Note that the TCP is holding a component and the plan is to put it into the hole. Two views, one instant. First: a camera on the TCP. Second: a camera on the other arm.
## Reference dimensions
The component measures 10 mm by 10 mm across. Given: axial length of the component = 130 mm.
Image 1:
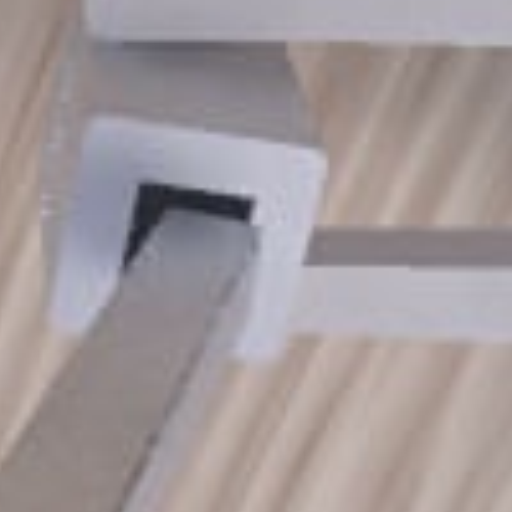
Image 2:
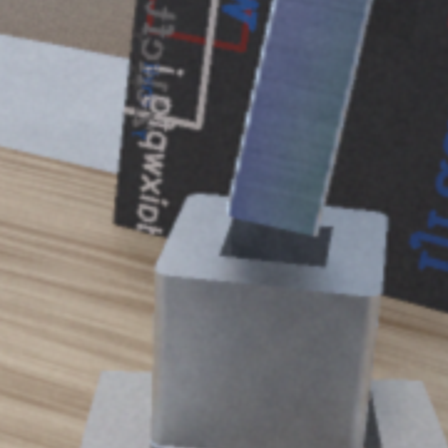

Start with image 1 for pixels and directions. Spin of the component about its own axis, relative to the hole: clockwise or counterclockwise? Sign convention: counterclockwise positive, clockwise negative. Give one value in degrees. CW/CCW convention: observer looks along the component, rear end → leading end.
3.1
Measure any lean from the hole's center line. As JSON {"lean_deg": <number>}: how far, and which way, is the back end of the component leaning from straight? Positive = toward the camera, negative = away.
{"lean_deg": 13.3}
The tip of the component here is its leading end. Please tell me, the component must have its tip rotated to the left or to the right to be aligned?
To the left.
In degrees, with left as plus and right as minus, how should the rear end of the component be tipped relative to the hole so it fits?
-11.5°
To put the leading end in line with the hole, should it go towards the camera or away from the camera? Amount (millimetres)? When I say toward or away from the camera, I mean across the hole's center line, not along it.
Towards, 1 mm
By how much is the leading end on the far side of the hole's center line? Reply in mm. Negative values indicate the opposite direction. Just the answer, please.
1
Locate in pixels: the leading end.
[206, 264]
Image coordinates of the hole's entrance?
[186, 241]
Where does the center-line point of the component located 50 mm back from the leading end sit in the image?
[116, 427]
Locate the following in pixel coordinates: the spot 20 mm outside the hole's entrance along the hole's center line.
[205, 335]
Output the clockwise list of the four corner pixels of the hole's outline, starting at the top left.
[139, 180], [256, 198], [231, 302], [117, 284]
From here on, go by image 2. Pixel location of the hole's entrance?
[277, 241]
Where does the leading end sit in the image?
[272, 220]
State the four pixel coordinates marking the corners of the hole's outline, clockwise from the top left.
[233, 216], [333, 227], [326, 267], [218, 256]
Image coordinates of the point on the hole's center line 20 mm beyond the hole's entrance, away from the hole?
[289, 68]
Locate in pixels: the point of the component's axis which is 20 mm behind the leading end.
[312, 42]
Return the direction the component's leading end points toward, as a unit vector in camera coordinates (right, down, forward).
[-0.21, 0.94, 0.27]
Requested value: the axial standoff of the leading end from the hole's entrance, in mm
3 mm
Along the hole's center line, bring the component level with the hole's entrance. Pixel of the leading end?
[270, 247]
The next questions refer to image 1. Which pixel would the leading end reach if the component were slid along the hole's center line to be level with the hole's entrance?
[203, 250]
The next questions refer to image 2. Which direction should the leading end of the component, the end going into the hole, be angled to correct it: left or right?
right
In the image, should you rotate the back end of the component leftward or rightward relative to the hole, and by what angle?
Leftward, 8.8°
